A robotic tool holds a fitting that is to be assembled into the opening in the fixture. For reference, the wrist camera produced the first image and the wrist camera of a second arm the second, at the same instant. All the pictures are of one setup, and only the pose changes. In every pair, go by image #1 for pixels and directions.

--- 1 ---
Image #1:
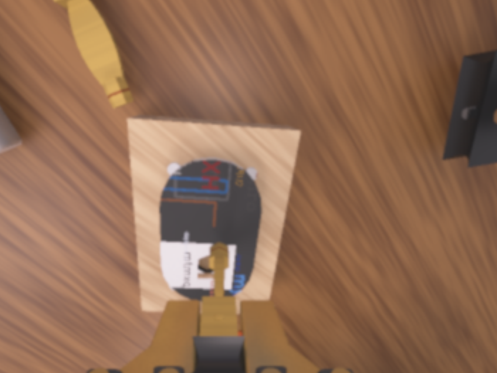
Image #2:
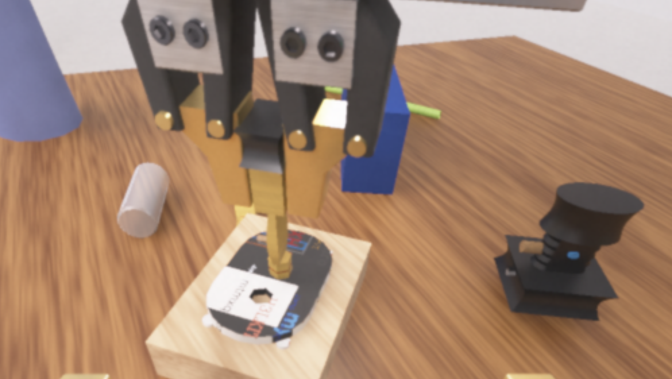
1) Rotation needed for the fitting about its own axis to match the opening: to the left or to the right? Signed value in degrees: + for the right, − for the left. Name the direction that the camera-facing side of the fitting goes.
4
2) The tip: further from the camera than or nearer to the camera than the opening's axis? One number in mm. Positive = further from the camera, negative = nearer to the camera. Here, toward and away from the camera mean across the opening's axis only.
-9.6
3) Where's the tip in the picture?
(219, 250)
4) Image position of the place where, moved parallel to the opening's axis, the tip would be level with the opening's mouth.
(218, 244)

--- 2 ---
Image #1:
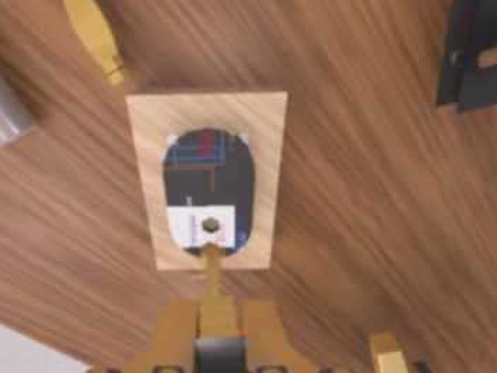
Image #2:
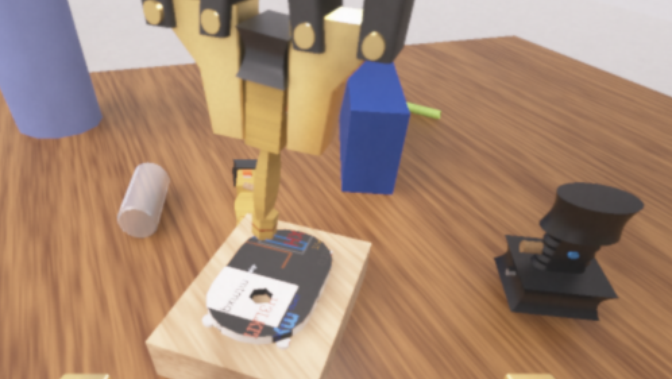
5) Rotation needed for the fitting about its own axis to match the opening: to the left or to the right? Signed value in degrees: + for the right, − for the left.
-1
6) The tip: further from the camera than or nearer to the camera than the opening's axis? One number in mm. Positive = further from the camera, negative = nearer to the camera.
-4.2
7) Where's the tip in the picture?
(209, 249)
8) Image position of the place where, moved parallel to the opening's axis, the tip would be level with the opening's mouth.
(211, 217)
